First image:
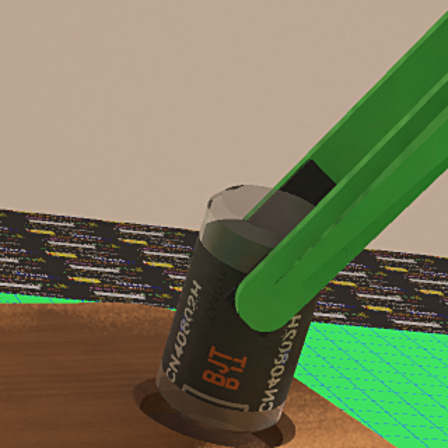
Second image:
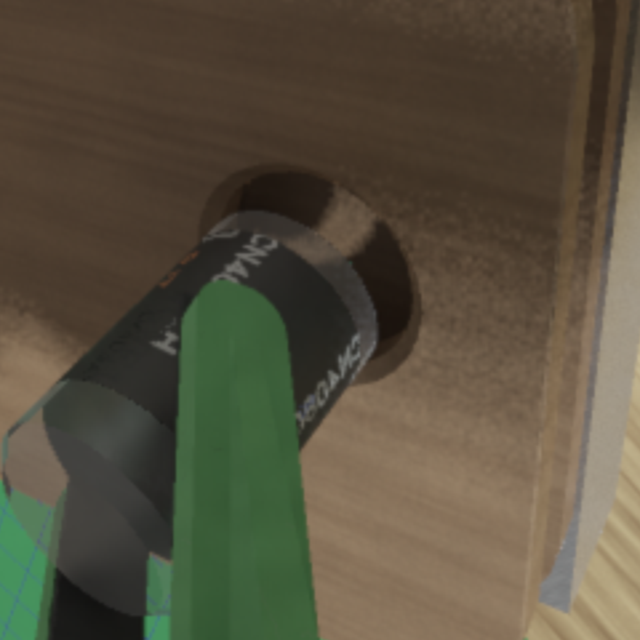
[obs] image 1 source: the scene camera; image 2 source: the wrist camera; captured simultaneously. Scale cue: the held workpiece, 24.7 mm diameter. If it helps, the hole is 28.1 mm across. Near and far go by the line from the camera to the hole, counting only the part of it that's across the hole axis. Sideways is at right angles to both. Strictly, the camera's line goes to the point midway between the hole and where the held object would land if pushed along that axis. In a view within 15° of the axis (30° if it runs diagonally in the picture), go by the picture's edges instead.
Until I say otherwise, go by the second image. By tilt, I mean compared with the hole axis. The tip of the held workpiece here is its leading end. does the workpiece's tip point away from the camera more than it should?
no
